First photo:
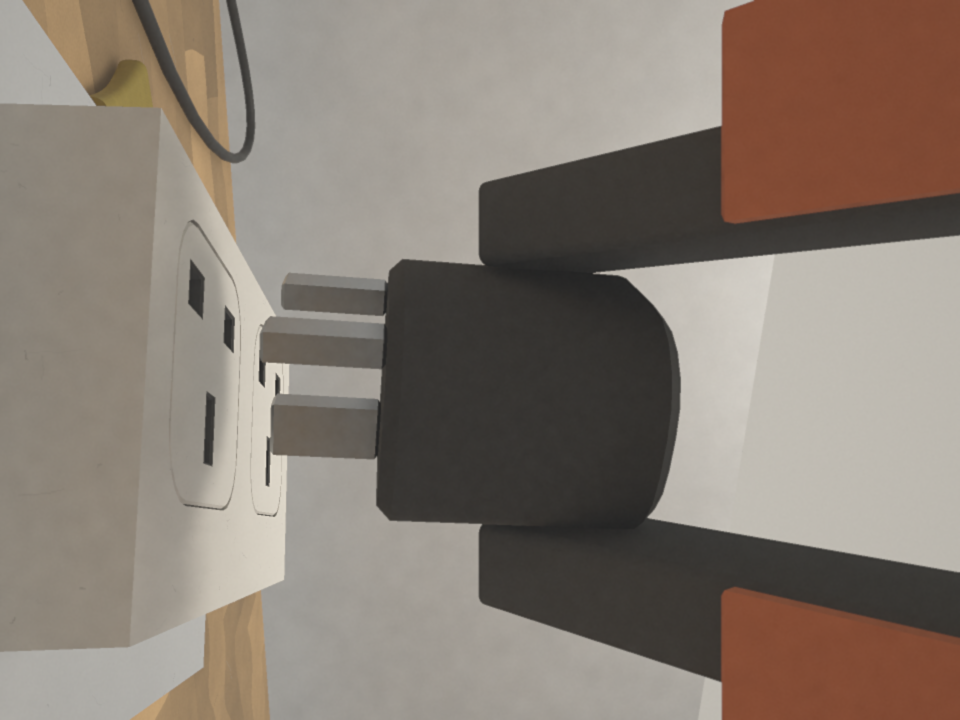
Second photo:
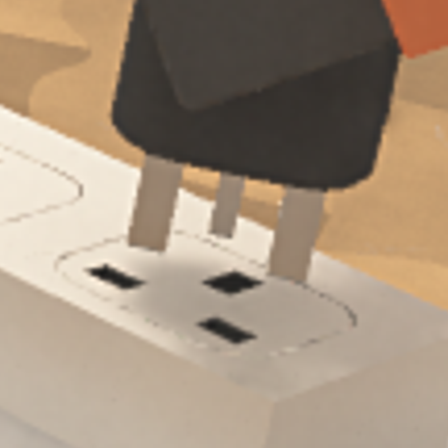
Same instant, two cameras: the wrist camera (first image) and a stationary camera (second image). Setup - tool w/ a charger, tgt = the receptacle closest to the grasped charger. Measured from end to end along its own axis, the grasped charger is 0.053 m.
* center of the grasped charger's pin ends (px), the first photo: (272, 376)
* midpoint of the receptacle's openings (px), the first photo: (211, 376)
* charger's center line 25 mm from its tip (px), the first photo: (447, 386)
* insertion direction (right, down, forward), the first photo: [-0.99, 0.00, -0.10]
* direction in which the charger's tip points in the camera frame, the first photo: [-0.99, -0.06, -0.13]
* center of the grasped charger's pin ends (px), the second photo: (218, 243)
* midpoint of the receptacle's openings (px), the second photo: (205, 291)
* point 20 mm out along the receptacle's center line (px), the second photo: (231, 175)
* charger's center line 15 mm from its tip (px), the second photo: (238, 153)
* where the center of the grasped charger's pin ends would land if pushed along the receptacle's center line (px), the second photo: (207, 293)
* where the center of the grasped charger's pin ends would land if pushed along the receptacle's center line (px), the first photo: (211, 376)

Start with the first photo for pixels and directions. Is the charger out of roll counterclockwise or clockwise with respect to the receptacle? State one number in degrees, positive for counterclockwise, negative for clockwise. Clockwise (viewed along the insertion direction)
32

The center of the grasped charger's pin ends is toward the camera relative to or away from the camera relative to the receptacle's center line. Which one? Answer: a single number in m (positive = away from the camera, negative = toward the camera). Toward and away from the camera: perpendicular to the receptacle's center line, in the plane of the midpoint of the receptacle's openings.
0.000

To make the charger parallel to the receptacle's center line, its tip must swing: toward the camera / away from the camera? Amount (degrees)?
2° away

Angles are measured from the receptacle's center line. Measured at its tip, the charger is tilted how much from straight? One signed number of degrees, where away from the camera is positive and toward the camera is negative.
-2°

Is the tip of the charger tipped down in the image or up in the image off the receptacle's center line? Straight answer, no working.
up

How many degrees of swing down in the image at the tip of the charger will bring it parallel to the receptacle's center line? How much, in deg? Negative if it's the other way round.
4
